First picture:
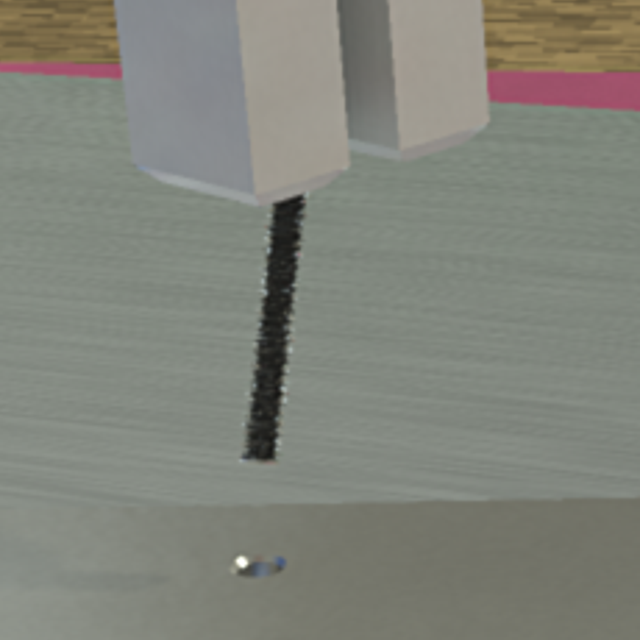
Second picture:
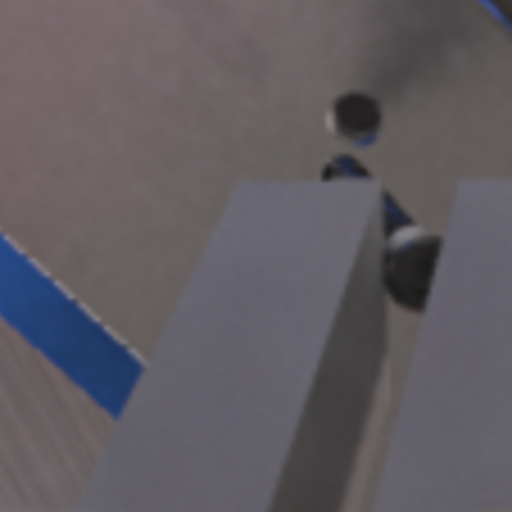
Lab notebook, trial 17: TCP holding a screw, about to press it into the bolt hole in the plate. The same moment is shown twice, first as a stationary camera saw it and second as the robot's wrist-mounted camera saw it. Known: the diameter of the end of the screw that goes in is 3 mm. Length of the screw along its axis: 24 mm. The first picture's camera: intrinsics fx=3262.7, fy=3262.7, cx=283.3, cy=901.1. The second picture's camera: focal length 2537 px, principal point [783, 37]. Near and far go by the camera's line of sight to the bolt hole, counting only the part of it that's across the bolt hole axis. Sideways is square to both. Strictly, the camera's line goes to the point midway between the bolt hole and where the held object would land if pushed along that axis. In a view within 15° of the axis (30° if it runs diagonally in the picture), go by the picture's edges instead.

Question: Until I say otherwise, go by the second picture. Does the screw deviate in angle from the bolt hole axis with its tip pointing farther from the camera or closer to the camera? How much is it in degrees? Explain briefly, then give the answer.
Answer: Tip at [342, 175]
20 mm back along its center line: [411, 258]
If it were straight, that would be at [296, 300]
The difference has a component of 68.6 px closer to the camera
At about 15.88 px/mm, that's 68.6 / 15.88 = 4.3 mm
Its rear end leans asin(4.3 / 20) = 12° that way, so its tip points farther from the camera
Final answer: 12° farther

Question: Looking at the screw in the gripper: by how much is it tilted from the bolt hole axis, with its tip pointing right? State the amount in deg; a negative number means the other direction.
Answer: -16

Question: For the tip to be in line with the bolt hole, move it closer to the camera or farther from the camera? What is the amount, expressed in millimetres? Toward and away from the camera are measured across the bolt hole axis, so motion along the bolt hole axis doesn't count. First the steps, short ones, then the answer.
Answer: The second picture: tip at [342, 175], bolt hole at [356, 119]
The first picture: tip at [259, 462], bolt hole at [258, 565]
Let g be the gap along the axis, d the offset away from the second picture's camera, and s the offset to the right in the second picture
s ≈ 0.4 mm
In the second picture it looks 3.7 mm out along the axis: 0.36 g + 0.93 d = 3.7
In the first picture it looks 7.1 mm out along the axis: 0.92 g - 0.37 d + 0.1 s = 7.1
Solving: g = 8.0 mm, d = 0.9 mm
Final answer: 0.9 mm closer
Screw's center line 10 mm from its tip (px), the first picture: [275, 317]
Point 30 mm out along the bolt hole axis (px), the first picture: [222, 149]
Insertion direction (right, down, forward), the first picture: [0.08, 0.87, 0.48]
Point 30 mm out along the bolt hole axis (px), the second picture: [289, 297]
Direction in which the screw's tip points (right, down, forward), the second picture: [-0.36, -0.19, 0.91]
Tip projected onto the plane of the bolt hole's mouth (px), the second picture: [358, 133]
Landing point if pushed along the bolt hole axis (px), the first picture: [268, 569]

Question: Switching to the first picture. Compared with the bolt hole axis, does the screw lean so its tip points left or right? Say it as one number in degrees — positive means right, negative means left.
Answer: -12

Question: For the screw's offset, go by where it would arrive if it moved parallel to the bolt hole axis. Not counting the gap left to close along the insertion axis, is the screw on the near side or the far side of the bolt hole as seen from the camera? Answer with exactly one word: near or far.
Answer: near

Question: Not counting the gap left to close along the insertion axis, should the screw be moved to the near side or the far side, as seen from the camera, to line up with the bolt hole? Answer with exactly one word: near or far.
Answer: far

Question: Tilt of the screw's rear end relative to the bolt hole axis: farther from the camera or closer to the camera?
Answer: Farther

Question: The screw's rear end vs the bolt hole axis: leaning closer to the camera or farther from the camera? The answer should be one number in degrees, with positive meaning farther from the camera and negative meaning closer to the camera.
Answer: 17
